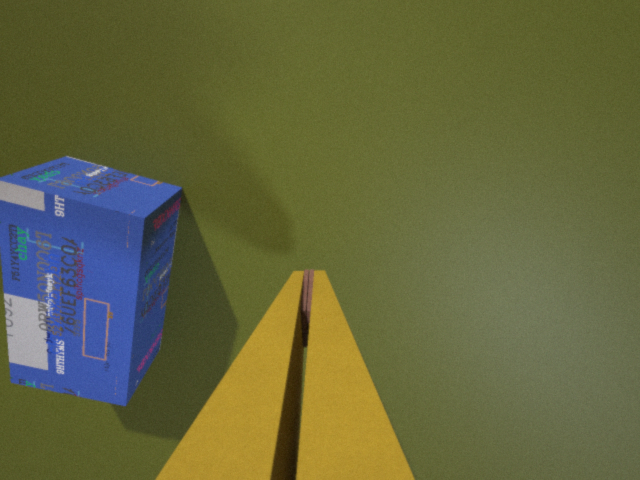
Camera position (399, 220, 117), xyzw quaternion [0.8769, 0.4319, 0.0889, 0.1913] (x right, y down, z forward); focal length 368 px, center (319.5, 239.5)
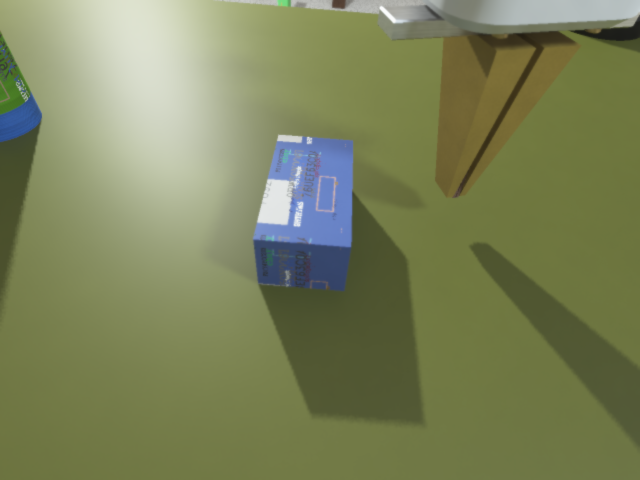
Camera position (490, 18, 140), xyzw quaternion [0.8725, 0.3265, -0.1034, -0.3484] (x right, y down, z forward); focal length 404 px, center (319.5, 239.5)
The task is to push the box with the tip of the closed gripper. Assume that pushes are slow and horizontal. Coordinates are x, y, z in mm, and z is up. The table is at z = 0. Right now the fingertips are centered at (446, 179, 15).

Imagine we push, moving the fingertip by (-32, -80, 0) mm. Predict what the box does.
It slides, and turns clockwise by about 40° (seen from above).
